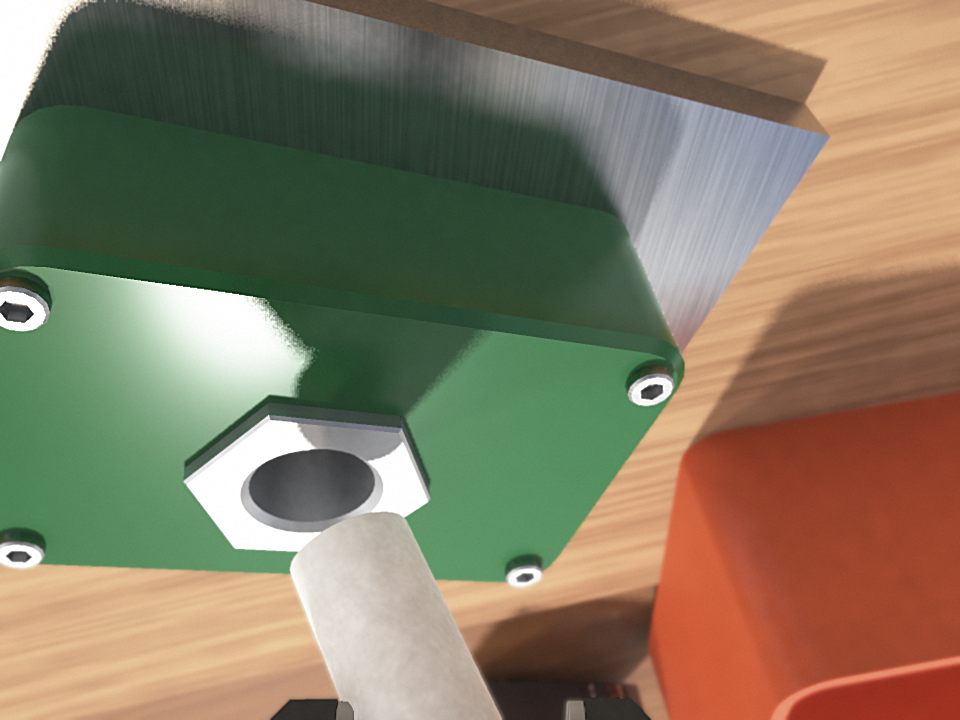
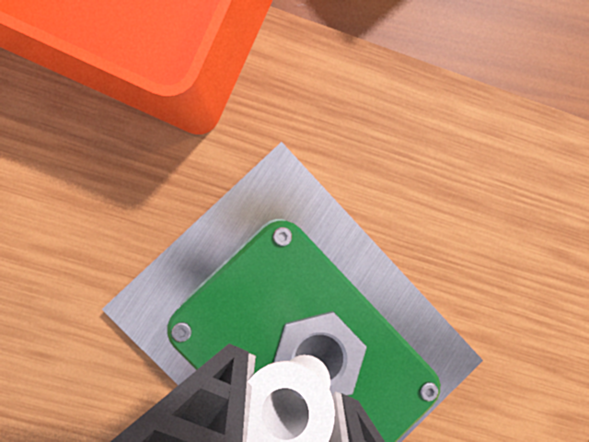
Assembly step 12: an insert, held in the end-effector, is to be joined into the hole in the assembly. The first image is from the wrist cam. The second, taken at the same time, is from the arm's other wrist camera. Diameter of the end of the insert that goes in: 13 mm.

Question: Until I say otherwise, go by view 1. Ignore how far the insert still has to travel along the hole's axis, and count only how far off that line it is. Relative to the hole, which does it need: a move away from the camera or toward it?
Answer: away

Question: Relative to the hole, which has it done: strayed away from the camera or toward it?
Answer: toward

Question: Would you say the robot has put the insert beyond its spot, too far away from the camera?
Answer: No

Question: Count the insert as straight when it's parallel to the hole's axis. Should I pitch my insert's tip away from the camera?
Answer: Yes.

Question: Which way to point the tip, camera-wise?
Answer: Away from the camera.

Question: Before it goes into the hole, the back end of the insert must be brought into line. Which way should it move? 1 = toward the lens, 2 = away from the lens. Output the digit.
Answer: 1

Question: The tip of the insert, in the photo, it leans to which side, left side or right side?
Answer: left

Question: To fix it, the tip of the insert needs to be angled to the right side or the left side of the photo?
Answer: It needs to be angled to the right side.

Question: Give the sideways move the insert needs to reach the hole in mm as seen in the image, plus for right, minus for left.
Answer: -3.7 mm

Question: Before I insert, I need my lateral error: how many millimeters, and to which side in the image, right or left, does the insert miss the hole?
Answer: 3.7 mm, right

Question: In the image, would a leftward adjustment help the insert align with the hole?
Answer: Yes
